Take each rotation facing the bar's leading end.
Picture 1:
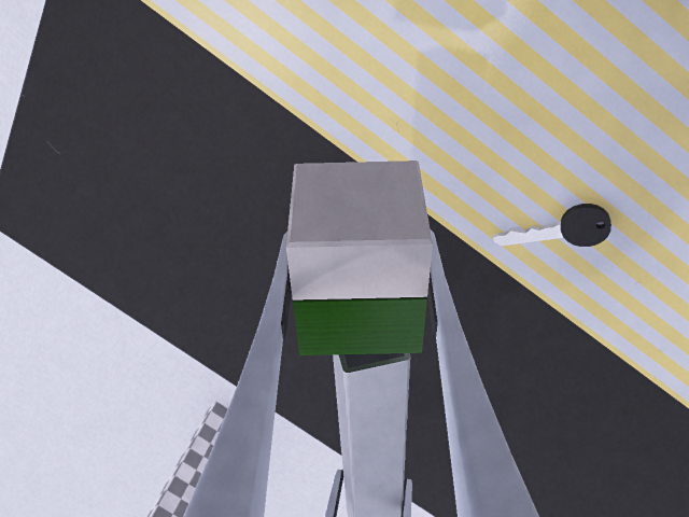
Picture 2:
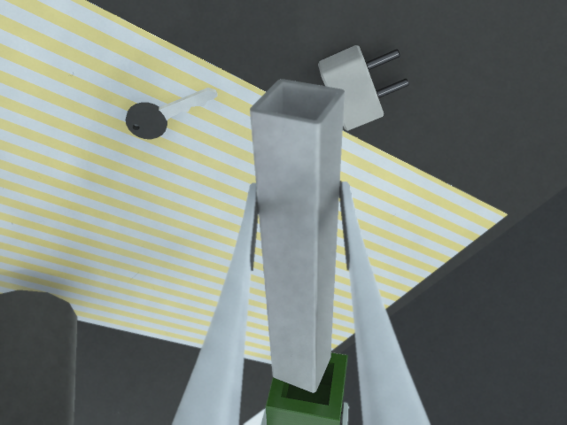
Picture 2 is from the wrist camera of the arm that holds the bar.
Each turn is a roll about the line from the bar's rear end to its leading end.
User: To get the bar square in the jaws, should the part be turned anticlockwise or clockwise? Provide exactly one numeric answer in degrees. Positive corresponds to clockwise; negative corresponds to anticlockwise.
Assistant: 23

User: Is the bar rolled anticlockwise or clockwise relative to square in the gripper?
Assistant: anticlockwise
